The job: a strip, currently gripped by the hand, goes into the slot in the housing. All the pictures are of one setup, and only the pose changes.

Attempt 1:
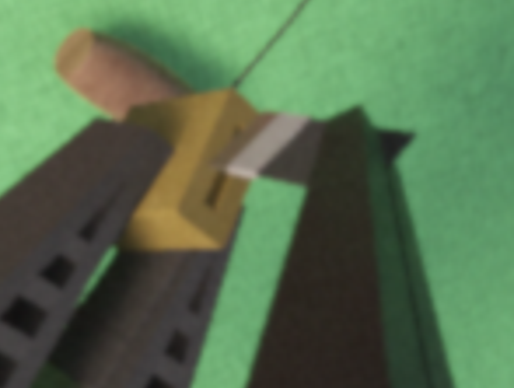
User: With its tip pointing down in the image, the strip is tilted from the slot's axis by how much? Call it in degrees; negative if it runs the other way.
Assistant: -11
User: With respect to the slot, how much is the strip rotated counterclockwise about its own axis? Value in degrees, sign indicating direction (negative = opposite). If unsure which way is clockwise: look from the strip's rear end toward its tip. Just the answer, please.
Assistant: -16
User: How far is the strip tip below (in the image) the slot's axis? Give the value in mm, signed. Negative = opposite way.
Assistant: -4
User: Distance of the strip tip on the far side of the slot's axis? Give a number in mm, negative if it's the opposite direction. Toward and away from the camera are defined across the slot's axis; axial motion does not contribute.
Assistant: 1
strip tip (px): (238, 138)
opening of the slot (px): (227, 166)
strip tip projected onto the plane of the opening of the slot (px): (231, 139)

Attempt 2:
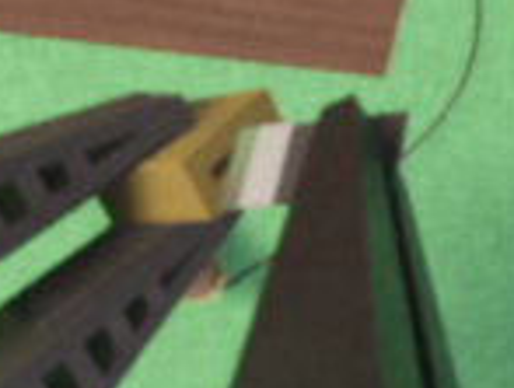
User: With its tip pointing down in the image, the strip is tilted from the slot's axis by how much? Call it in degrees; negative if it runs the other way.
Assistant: 0
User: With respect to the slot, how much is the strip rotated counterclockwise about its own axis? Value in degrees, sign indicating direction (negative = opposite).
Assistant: 32
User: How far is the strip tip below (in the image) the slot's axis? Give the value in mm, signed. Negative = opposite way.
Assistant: 2
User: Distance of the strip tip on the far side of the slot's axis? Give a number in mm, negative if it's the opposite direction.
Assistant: -5
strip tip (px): (232, 168)
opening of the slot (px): (241, 151)
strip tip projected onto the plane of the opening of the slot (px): (216, 170)

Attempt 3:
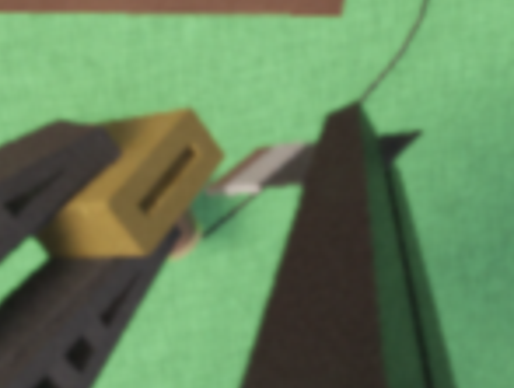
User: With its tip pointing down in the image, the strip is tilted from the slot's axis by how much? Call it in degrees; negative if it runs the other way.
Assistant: 0
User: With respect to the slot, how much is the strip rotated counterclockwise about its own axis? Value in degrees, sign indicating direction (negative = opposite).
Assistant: -12
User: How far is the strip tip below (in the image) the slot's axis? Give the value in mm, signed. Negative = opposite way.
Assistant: 0
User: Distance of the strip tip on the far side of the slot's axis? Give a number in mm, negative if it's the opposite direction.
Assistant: 4
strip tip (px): (233, 170)
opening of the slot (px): (169, 178)
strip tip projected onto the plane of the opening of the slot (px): (192, 173)

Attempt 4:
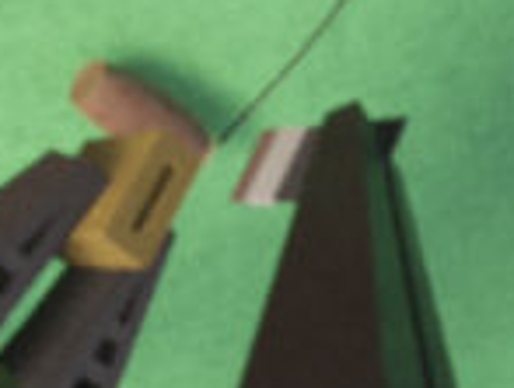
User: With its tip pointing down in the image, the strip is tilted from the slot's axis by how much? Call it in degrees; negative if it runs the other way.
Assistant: -1
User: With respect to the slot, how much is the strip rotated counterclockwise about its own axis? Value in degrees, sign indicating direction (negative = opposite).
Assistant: 3
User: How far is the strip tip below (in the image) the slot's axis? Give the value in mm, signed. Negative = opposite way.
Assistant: -4
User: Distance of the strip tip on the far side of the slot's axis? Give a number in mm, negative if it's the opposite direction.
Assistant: -3
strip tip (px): (248, 166)
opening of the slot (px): (155, 196)
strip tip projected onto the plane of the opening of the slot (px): (138, 175)

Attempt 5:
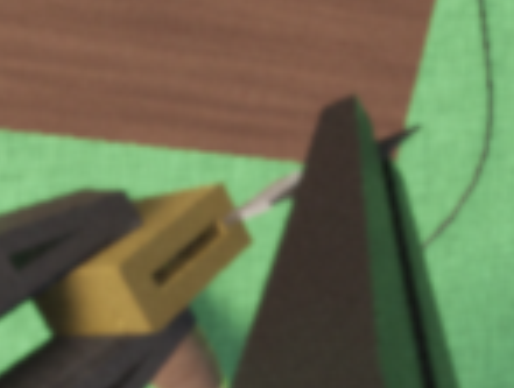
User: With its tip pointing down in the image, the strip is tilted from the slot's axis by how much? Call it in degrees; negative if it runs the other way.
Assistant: 8
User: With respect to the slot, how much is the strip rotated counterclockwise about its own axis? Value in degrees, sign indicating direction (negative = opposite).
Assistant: -3
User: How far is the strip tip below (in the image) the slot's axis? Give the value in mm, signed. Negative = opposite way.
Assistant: -6
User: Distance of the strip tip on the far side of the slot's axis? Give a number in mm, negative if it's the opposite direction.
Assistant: 12
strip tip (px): (251, 201)
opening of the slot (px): (190, 253)
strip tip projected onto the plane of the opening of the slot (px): (250, 202)

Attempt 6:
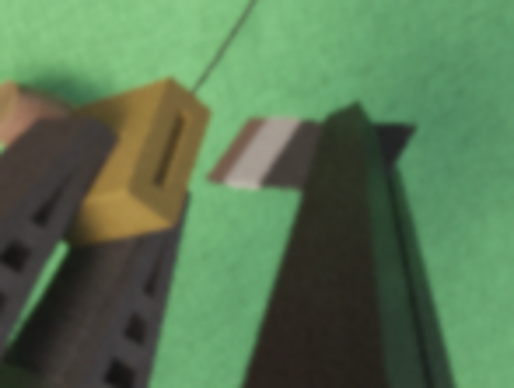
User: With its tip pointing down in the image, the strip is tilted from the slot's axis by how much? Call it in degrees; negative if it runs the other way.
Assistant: -13
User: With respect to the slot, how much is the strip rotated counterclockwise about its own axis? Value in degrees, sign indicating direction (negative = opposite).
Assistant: -10
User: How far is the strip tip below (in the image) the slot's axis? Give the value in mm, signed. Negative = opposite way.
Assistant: 2
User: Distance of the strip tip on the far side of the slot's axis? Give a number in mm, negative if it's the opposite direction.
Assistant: -1
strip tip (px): (229, 149)
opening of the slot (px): (172, 149)
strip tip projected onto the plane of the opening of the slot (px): (170, 164)

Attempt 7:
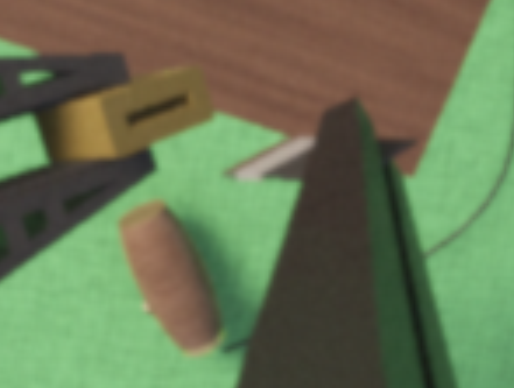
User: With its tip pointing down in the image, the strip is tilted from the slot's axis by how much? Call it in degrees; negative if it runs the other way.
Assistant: -2
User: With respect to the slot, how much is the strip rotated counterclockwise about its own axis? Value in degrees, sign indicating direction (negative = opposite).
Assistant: 5
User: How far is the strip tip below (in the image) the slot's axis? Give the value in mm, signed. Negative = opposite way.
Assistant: 9
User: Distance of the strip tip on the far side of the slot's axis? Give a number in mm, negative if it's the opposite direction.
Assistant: -4
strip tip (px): (254, 157)
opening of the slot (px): (160, 109)
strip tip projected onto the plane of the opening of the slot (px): (145, 163)

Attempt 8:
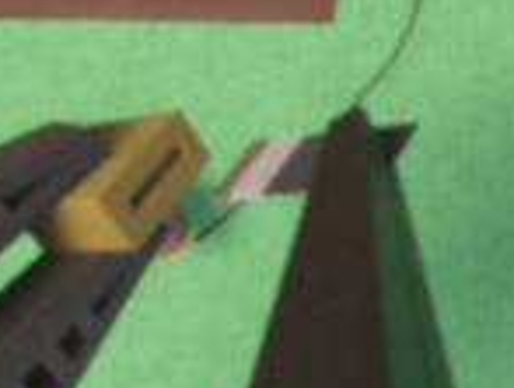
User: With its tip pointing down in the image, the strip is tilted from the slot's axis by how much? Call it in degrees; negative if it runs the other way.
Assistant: 0
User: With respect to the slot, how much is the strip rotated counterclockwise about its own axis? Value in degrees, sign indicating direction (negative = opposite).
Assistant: 0
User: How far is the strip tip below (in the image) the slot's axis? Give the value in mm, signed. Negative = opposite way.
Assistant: 0
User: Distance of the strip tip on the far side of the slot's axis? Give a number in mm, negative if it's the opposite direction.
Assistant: 0
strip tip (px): (233, 169)
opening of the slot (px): (158, 177)
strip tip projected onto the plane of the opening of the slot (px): (158, 177)
